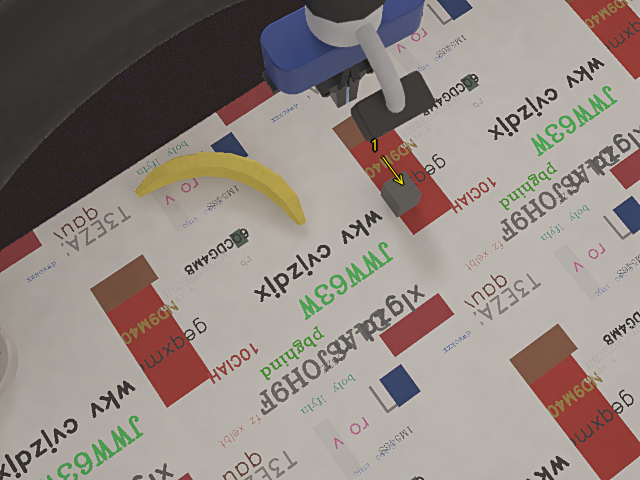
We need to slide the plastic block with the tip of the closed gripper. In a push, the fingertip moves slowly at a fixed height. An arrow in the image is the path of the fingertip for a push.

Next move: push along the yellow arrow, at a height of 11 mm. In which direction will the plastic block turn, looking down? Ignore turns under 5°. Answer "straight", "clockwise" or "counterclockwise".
clockwise
